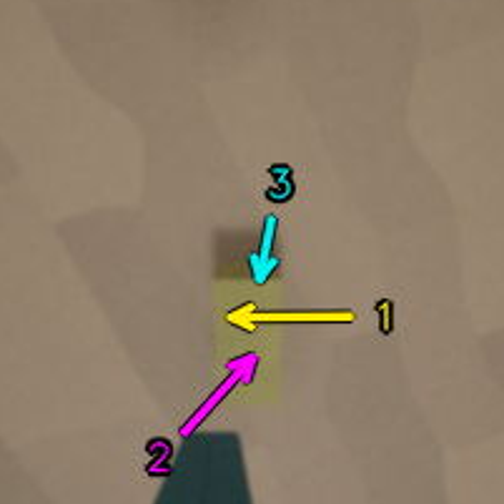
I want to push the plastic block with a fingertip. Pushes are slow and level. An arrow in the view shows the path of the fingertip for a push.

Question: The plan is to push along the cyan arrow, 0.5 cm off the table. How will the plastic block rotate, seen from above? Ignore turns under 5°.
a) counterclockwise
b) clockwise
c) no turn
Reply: c
